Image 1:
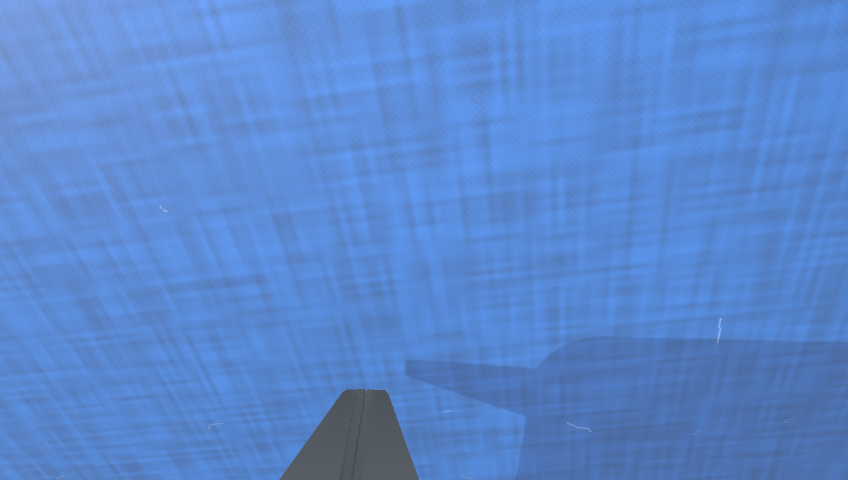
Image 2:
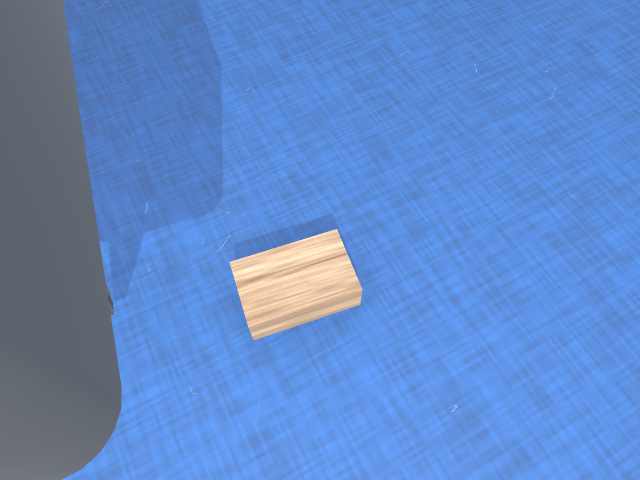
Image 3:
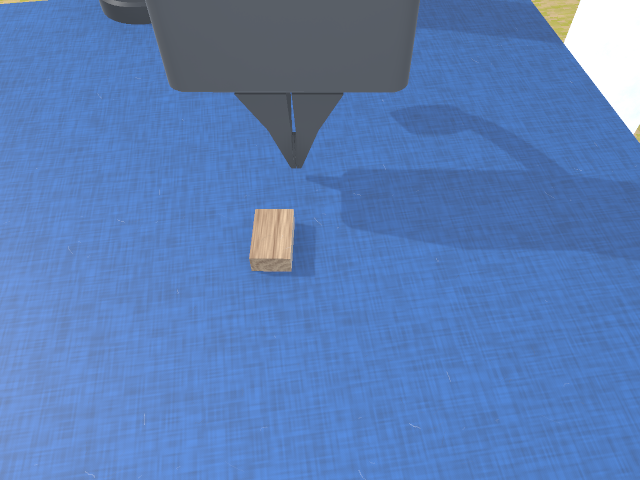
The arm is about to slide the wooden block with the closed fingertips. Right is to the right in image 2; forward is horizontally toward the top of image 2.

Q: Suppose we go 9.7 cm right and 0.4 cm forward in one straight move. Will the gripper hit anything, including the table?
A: Yes
